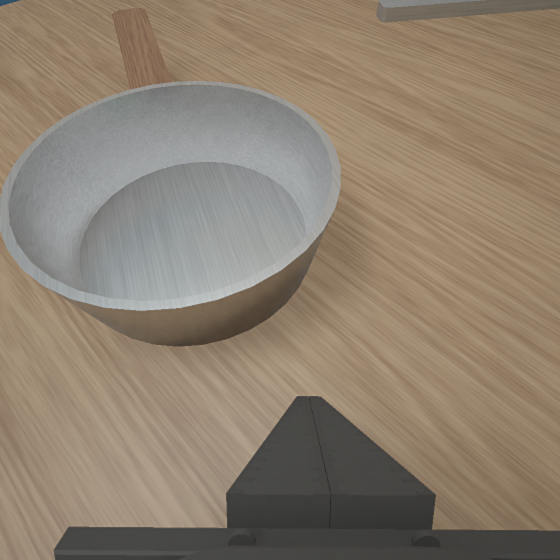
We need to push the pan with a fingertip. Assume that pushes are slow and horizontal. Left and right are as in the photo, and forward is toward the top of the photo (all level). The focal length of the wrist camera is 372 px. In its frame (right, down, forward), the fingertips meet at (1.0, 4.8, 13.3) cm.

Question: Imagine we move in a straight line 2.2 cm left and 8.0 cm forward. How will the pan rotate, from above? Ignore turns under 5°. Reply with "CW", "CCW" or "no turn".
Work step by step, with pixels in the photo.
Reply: The push goes from (308, 414) to (254, 241).
In the photo, it goes mostly up.
The center of mass is at (186, 204). Projected to the push's height, it's at (189, 215).
The push's line passes right of the center of mass.
Pushing up, right of the center of mass, turns it counterclockwise.
Answer: CCW
